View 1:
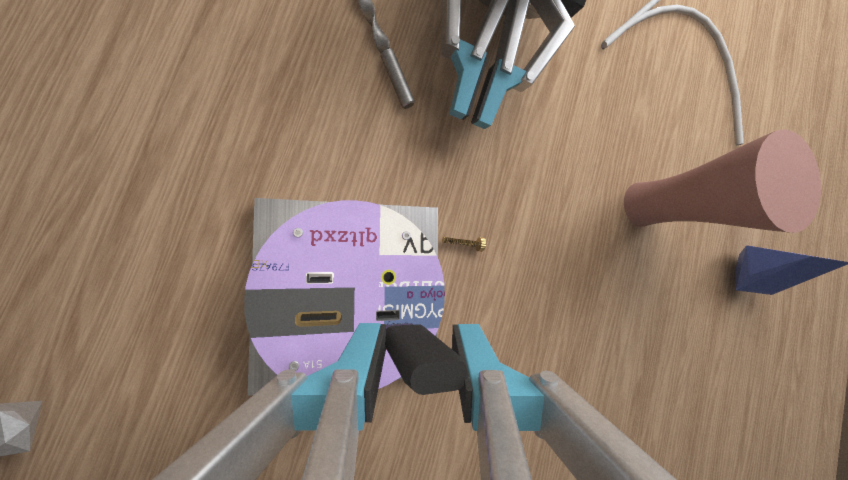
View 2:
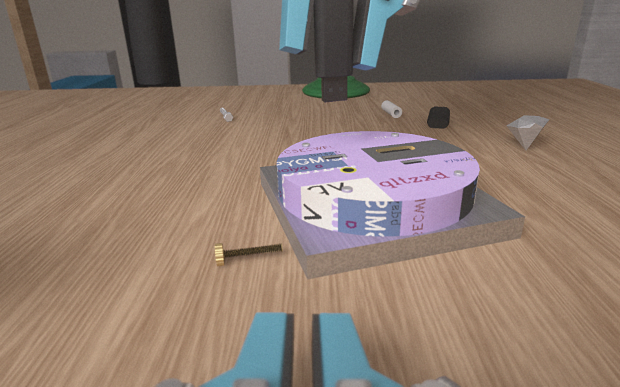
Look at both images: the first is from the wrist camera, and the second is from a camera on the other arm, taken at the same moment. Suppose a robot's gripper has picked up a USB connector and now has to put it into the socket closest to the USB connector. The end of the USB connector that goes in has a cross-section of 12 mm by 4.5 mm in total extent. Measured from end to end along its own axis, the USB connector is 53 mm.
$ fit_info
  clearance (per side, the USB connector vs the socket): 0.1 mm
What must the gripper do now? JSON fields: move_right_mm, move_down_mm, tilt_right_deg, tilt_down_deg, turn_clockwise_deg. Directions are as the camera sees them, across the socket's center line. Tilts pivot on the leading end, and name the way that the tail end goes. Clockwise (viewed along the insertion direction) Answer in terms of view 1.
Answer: {"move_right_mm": 0.0, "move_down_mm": -0.1, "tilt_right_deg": -1, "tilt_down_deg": 0, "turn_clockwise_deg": 0}
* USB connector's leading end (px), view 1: (398, 328)
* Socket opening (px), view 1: (388, 315)
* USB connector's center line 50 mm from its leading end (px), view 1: (435, 372)
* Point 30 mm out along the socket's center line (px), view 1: (399, 329)
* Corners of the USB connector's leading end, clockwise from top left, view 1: (385, 324), (412, 323), (412, 333), (385, 335)
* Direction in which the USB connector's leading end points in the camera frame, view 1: [-0.29, 0.04, 0.96]
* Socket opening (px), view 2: (334, 156)
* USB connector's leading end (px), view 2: (334, 100)
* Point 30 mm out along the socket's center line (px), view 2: (334, 99)
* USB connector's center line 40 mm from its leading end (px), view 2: (333, 12)
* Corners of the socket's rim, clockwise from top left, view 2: (321, 156), (343, 153), (347, 156), (324, 159)
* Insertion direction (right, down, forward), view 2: [0.02, 0.91, 0.41]
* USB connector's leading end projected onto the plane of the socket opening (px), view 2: (334, 156)
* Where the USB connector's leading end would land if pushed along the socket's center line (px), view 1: (388, 315)
